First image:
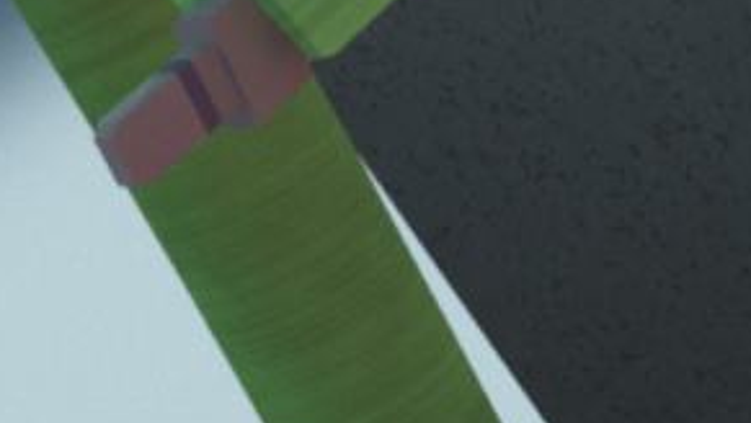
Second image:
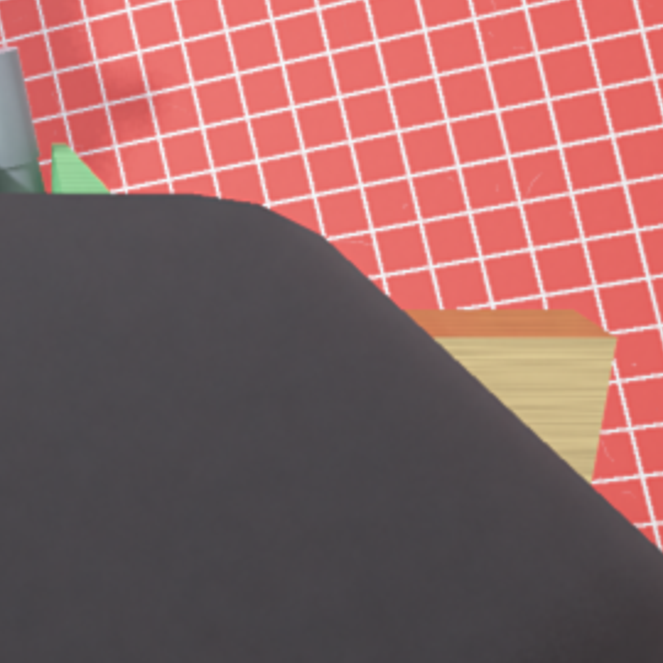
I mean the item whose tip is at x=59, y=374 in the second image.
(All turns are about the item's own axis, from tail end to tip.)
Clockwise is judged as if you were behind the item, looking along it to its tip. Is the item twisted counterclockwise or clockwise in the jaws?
Counterclockwise

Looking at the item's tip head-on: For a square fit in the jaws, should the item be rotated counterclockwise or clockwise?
Counterclockwise

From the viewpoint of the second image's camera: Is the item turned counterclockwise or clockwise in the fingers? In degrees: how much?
Counterclockwise, 18 degrees
